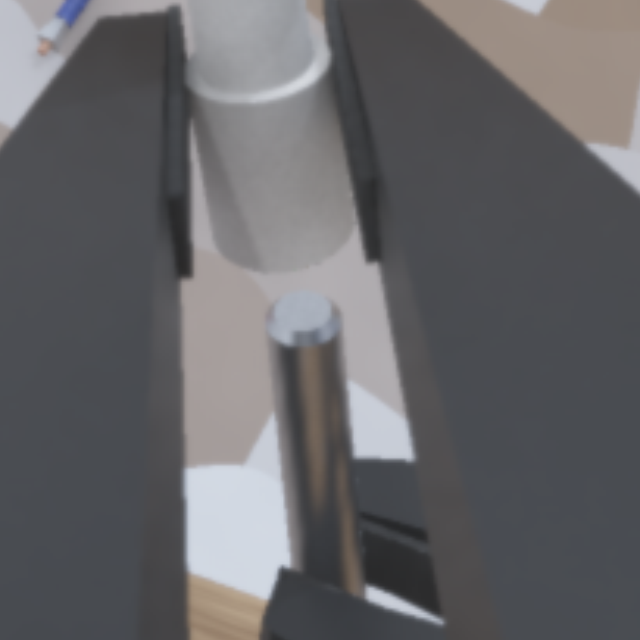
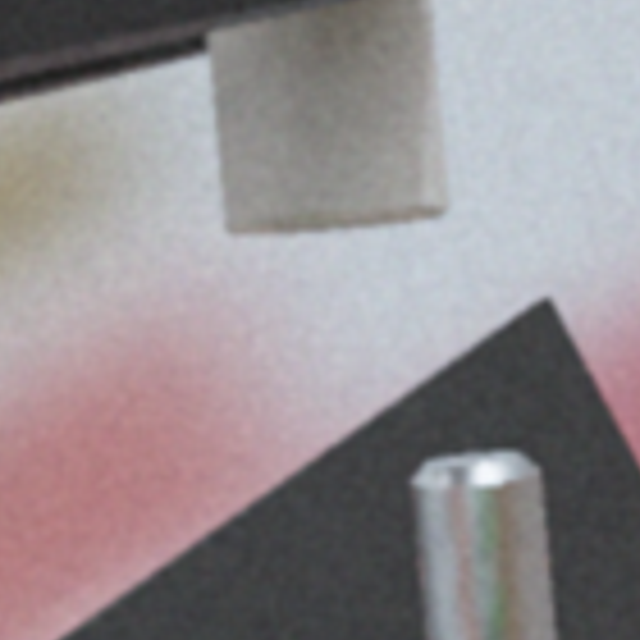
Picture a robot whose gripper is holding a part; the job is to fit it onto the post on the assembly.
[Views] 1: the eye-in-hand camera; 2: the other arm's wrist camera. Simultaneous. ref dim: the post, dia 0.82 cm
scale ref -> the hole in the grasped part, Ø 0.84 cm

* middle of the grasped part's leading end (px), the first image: [283, 228]
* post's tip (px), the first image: [302, 310]
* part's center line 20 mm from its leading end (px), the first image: [253, 45]
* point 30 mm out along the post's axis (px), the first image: [278, 59]
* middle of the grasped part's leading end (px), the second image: [337, 224]
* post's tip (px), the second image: [473, 460]
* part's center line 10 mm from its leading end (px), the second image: [323, 63]
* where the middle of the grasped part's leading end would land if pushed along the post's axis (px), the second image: [363, 473]
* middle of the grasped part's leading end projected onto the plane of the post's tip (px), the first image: [297, 360]

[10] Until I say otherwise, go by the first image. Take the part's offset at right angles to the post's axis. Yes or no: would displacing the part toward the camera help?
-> No

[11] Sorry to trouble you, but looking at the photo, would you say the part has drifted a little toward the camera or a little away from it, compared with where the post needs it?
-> toward

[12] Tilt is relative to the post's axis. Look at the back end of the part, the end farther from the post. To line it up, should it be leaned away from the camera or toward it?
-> Toward it

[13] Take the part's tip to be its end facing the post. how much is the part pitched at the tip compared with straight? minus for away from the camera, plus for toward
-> +2°

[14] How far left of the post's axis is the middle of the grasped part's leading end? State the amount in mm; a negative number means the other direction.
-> 1.1

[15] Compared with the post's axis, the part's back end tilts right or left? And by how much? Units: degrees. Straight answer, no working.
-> left, 3°

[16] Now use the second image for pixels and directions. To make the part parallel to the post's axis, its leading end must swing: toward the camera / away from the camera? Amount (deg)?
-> away, 4°
